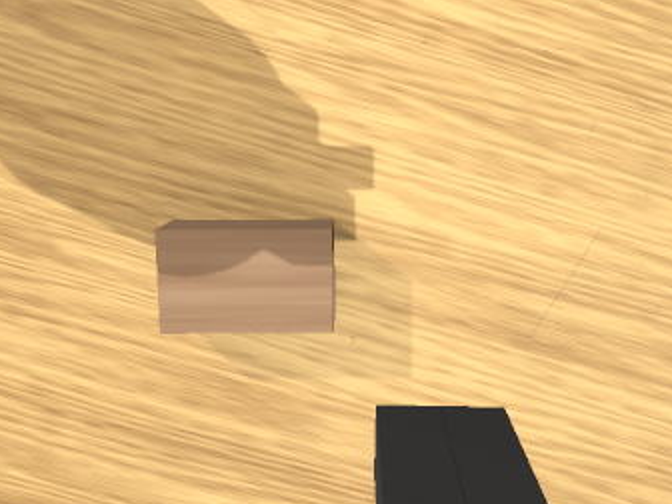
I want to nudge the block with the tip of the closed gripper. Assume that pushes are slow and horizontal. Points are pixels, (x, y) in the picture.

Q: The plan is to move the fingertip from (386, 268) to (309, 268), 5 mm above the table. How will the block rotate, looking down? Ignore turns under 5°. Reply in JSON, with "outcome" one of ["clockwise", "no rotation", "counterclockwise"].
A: {"outcome": "no rotation"}
